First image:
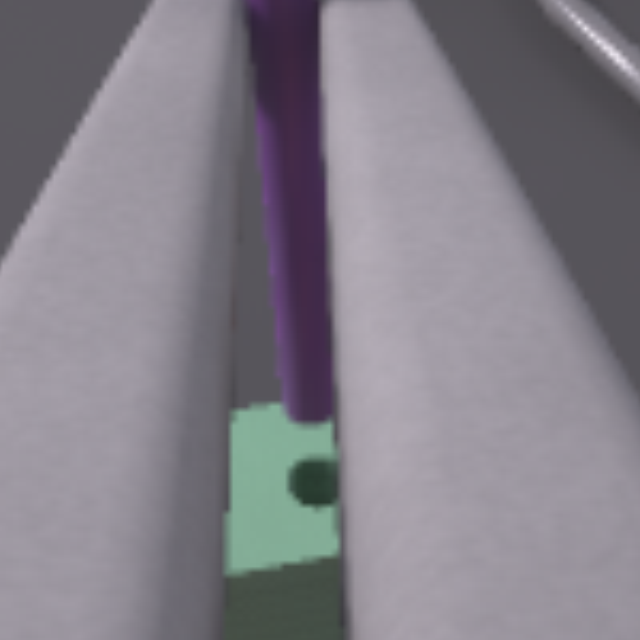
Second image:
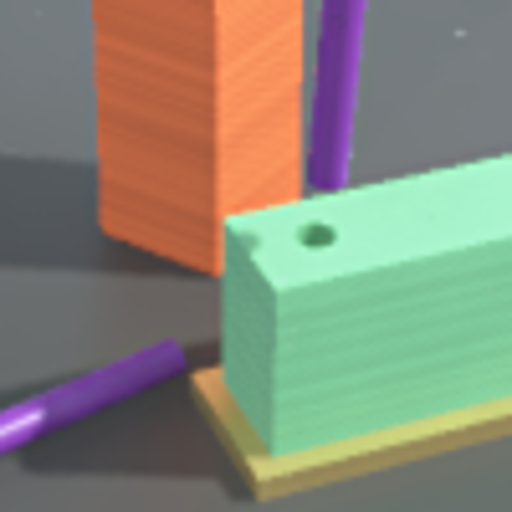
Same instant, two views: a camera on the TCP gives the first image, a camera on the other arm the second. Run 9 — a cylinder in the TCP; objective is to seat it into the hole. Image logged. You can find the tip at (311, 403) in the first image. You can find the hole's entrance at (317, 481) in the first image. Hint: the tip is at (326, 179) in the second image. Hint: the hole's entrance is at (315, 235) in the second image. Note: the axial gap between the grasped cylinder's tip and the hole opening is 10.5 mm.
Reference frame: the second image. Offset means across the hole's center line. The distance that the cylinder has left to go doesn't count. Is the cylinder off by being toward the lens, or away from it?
Toward the lens, 2 mm.
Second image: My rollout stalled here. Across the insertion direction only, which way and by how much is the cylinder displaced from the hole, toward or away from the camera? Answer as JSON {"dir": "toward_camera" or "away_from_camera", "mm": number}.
{"dir": "toward_camera", "mm": 2}
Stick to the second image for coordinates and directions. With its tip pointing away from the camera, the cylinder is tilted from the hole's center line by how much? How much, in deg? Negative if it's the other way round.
+1
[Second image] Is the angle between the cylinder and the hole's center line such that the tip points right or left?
Left
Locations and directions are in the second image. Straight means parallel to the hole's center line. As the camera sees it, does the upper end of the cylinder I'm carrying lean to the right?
Yes
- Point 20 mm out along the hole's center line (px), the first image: (320, 370)
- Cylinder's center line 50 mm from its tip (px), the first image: (284, 29)
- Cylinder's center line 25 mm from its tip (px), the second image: (342, 11)
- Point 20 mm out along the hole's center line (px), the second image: (319, 106)
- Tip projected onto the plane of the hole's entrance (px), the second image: (324, 245)
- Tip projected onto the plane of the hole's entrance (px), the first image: (310, 459)
